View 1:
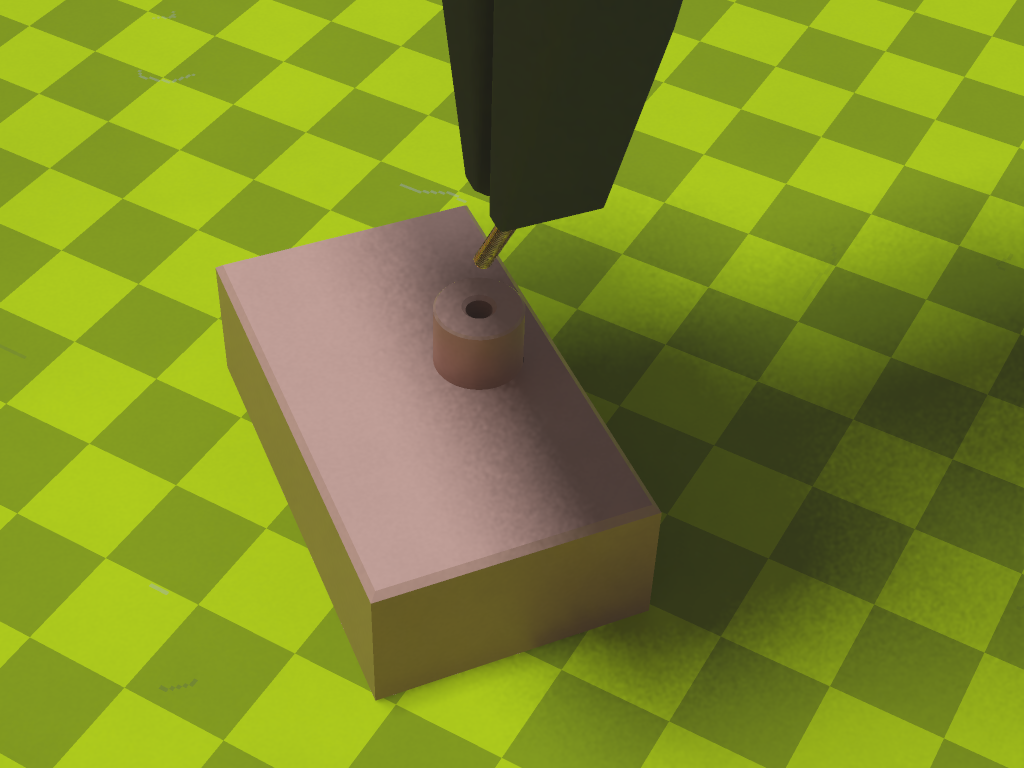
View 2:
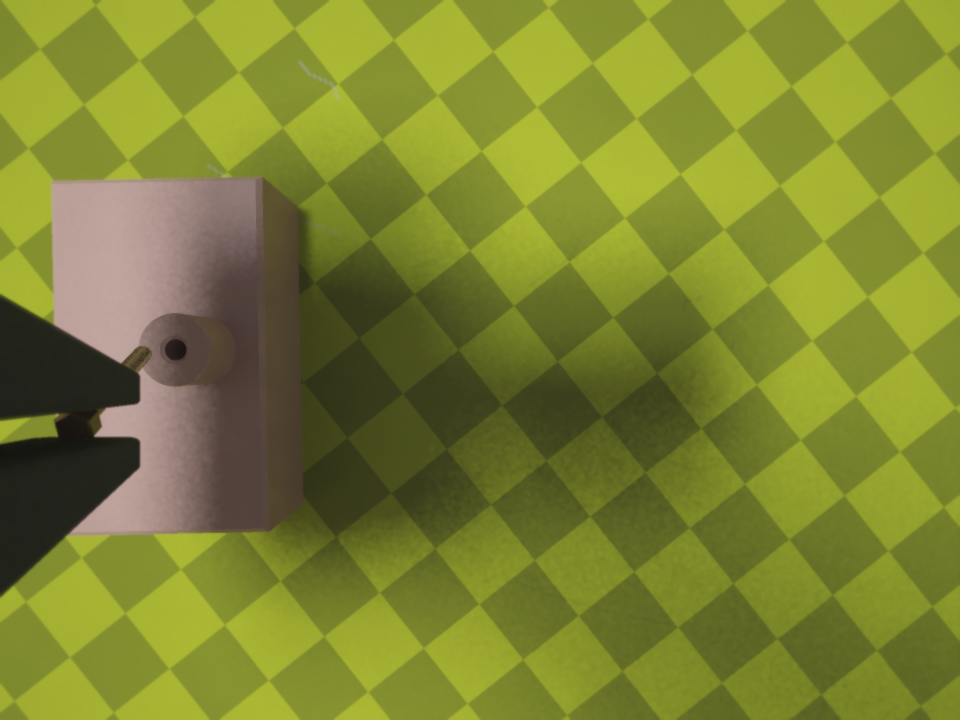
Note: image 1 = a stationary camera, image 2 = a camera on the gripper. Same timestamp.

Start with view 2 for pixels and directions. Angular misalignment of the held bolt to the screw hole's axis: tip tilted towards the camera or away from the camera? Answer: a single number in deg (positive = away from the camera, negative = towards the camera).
11
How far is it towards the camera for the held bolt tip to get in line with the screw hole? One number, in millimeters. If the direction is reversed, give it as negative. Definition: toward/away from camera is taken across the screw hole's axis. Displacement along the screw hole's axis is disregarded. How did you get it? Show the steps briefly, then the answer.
View 2: tip at (143, 352), screw hole at (173, 349)
View 1: tip at (482, 260), screw hole at (479, 306)
Let g be the gap along the axis, d the offset away from view 2's camera, and s the offset downward in view 2
s ≈ 0.7 mm
In view 2 it looks 4.8 mm out along the axis: 0.48 g + 0.88 d - 0.01 s = 4.8
In view 1 it looks 7.1 mm out along the axis: 0.74 g - 0.23 d - 0.63 s = 7.1
Solving: g = 10.2 mm, d = -0.1 mm
So: -0.1
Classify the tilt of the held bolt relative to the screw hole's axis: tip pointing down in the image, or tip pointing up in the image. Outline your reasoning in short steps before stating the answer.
Tip at (143, 352)
20 mm back along its center line: (92, 408)
If it were straight, that would be at (61, 351)
The difference has a component of 57.0 px down in the image
At about 6.78 px/mm, that's 57.0 / 6.78 = 8.4 mm
Its tail end leans asin(8.4 / 20) = 25° that way, so its tip points up in the image
So: up
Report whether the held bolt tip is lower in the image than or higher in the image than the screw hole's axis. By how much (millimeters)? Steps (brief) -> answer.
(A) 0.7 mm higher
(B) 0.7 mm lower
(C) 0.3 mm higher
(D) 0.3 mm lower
Tip at (143, 352), screw hole at (173, 349)
Gap along the axis ≈ 10.2 mm
Pushed straight in, it lands at (174, 353)
Its miss has a component of 3.6 px down in the image
Scale that way ≈ 5.01 px/mm
Offset = 3.6 / 5.01 = 0.7 mm
So: B
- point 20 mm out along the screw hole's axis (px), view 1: (481, 208)
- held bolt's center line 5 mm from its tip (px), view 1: (492, 246)
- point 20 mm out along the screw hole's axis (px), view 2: (107, 347)
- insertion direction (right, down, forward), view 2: [0.00, 0.00, 1.00]
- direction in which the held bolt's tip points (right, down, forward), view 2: [-0.15, -0.42, 0.89]
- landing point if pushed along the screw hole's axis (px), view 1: (481, 309)
